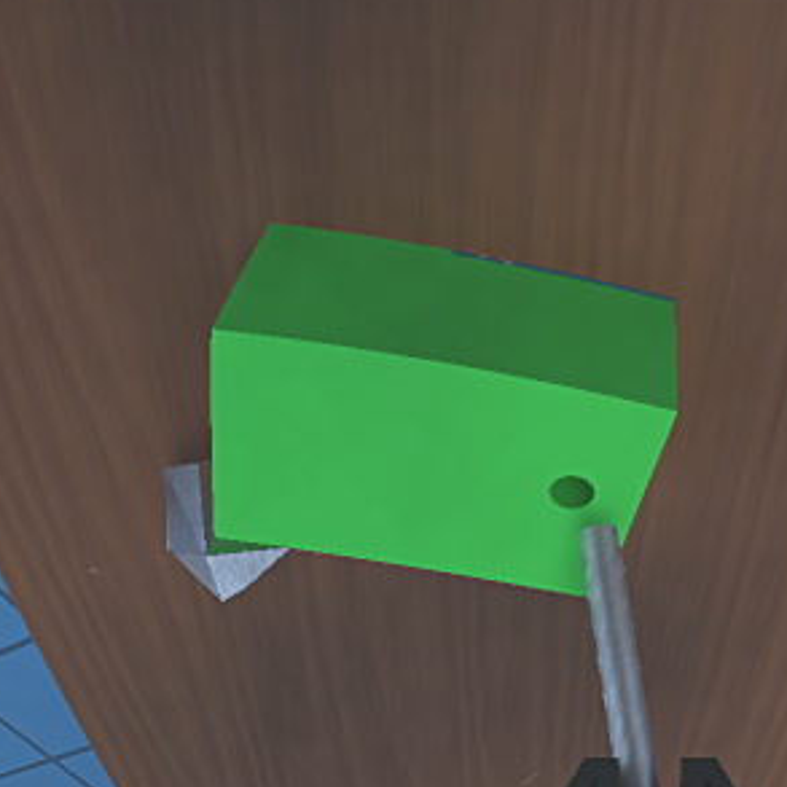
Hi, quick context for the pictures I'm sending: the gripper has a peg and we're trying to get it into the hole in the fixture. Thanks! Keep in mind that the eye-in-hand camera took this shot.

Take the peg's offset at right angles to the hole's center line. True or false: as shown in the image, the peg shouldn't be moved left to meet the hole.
False

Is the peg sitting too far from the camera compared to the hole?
Yes

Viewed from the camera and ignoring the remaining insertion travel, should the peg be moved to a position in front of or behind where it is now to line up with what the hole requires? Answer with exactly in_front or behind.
in_front

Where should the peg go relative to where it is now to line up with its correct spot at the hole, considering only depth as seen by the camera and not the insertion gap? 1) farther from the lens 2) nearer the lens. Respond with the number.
2

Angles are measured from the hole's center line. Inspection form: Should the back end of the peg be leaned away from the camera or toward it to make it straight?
The back end should be leaned 23° toward the camera.

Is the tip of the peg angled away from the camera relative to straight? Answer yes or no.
no

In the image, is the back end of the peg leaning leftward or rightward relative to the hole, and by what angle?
Rightward, 11°

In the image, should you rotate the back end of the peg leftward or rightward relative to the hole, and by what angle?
Leftward, 11°
